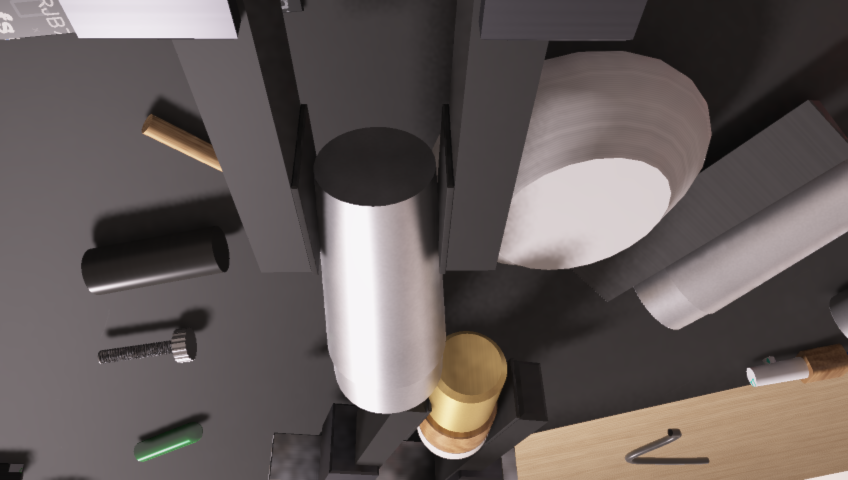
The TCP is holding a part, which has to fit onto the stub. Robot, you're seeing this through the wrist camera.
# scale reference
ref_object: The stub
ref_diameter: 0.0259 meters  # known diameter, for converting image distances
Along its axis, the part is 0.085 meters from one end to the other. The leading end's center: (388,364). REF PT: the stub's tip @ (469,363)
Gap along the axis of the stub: 0.0027 m
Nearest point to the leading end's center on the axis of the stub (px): (470,360)
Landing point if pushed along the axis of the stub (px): (388,367)

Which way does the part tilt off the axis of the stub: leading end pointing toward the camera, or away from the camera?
Toward

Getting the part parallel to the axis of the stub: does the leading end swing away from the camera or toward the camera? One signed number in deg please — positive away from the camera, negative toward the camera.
8

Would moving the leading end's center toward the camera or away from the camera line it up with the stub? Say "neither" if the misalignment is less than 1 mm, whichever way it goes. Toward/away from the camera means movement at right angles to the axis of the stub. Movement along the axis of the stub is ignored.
Away

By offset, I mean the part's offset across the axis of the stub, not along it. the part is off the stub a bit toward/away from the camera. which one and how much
toward, 6.0 mm

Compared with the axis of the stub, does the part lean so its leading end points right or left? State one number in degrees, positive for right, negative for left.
4

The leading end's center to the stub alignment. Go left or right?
Right

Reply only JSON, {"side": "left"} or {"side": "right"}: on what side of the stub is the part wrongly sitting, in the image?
{"side": "left"}
